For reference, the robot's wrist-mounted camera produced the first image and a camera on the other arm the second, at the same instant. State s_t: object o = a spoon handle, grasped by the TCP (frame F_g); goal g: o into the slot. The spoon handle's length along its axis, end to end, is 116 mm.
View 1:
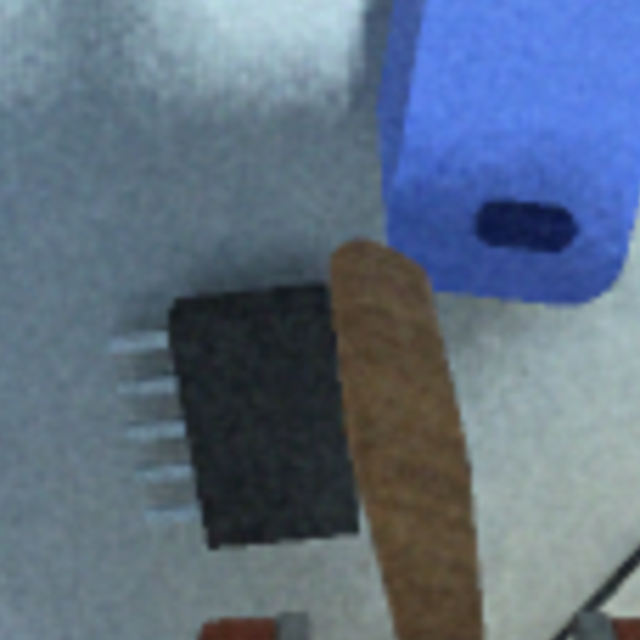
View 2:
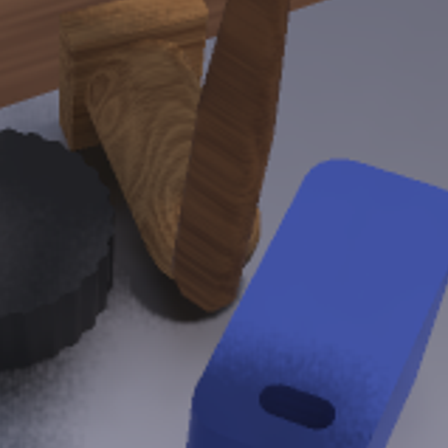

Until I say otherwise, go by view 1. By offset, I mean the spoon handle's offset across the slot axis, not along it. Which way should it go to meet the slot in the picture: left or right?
Right
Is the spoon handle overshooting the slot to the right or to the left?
left
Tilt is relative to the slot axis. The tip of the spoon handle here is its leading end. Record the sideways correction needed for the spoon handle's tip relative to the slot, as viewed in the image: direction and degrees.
Right, 2.8°
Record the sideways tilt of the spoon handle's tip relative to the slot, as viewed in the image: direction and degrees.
Left, 2.8°
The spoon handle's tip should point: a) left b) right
b
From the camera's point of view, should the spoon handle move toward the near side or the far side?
Toward the far side.
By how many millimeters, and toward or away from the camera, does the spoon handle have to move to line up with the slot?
7.2 mm away from the camera.
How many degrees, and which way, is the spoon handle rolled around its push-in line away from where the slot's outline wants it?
16.1° clockwise.
